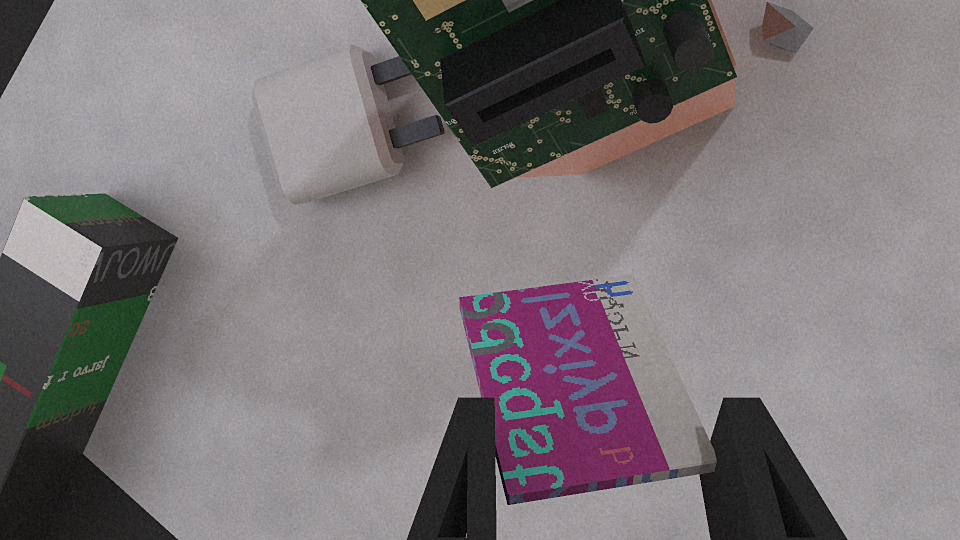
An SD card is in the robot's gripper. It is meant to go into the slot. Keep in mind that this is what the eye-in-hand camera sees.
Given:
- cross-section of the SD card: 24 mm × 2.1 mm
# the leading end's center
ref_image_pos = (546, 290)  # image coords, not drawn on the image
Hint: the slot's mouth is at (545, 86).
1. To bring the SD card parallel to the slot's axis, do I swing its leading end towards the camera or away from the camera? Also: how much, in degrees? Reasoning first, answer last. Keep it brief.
Leading end at (546, 290)
30 mm back along its center line: (609, 468)
If it were straight, that would be at (582, 483)
The difference has a component of 7.1 px towards the camera
At about 4.72 px/mm, that's 7.1 / 4.72 = 1.5 mm
Its back end leans asin(1.5 / 30) = 3° that way, so its leading end points away from the camera
Answer: towards, 3 degrees
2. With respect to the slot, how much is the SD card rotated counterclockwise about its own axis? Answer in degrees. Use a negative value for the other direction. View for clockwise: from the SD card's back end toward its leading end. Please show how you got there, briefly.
Across its leading end, its midline runs from (459, 301) to (631, 279)
Matched to the slot, that would run from (469, 330) to (626, 249)
So it's rolled about 28° clockwise
Answer: -28
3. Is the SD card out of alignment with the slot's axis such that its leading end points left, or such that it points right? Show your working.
Leading end at (546, 290)
30 mm back along its center line: (609, 468)
If it were straight, that would be at (582, 483)
The difference has a component of 29.6 px right
At about 8.91 px/mm, that's 29.6 / 8.91 = 3.3 mm
Its back end leans asin(3.3 / 30) = 6° that way, so its leading end points left
Answer: left
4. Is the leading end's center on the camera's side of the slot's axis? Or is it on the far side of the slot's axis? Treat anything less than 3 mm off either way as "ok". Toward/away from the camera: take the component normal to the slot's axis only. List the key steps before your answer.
Leading end at (546, 290), slot at (545, 86)
Gap along the axis ≈ 43.4 mm
Pushed straight in, it lands at (511, 102)
Its miss has a component of 7.9 px away from the camera
Scale that way ≈ 4.94 px/mm
Offset = 7.9 / 4.94 = 1.6 mm
Answer: ok
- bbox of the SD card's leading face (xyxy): [458, 273, 632, 307]
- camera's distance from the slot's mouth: 16.0 cm
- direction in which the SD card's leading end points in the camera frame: [-0.18, -0.65, 0.74]
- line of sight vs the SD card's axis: 45 degrees
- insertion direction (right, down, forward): [-0.08, -0.71, 0.70]
